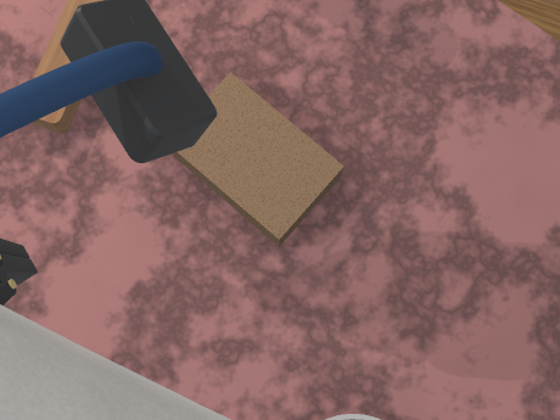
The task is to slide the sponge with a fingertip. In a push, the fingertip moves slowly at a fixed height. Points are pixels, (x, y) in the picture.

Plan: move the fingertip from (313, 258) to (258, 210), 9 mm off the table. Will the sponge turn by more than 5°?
Yes.
